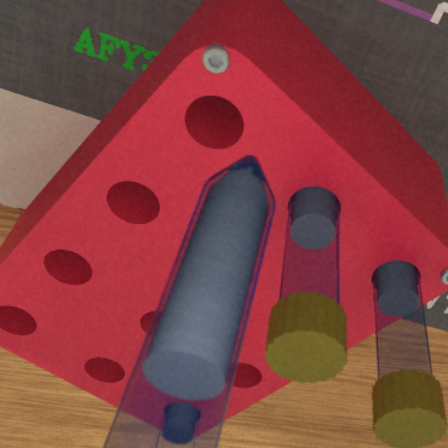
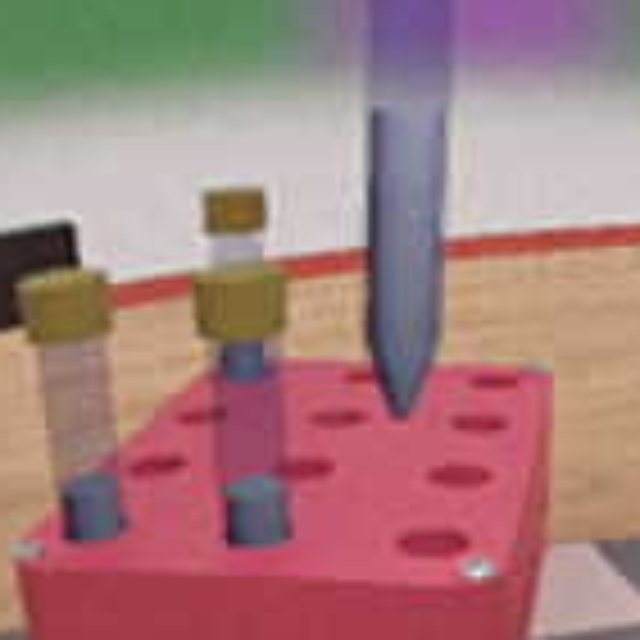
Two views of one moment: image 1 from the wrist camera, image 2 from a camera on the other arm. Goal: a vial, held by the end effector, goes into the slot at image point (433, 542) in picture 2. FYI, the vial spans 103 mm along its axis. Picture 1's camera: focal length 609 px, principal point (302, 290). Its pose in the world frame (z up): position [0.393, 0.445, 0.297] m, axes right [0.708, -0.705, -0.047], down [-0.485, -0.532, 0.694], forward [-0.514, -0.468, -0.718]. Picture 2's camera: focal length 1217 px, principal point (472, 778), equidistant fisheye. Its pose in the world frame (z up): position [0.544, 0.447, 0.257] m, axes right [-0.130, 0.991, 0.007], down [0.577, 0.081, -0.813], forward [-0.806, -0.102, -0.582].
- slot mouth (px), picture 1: (214, 123)
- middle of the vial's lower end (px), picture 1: (250, 162)
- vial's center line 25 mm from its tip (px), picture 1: (227, 238)
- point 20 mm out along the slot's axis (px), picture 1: (202, 163)
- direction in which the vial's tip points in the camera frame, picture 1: [0.12, -0.72, 0.68]
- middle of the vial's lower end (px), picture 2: (399, 417)
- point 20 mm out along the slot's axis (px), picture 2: (432, 452)
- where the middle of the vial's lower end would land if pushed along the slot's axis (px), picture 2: (403, 575)
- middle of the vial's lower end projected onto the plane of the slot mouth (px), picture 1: (264, 92)
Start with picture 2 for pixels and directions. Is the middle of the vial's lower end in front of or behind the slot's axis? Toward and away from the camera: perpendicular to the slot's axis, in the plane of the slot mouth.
in front
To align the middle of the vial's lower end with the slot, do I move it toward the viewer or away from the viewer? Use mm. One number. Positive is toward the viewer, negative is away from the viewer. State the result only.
-15.2
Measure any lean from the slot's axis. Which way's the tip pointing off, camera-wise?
Toward the camera.
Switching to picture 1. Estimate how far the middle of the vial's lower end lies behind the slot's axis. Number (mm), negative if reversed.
-12.6
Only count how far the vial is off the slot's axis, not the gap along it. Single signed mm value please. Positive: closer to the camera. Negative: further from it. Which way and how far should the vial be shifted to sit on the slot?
-12.6
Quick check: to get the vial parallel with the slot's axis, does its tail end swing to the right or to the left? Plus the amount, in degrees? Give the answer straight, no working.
3° right
